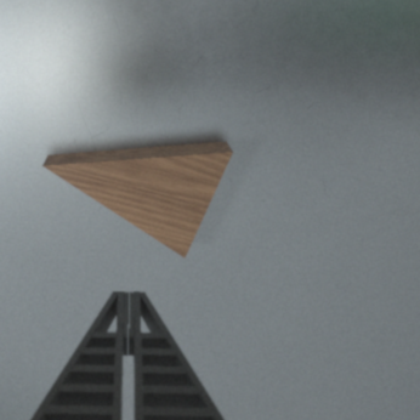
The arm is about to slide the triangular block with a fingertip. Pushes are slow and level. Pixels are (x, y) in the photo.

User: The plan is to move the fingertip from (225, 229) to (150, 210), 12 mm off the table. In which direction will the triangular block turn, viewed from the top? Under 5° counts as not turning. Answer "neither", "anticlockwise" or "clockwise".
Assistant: clockwise
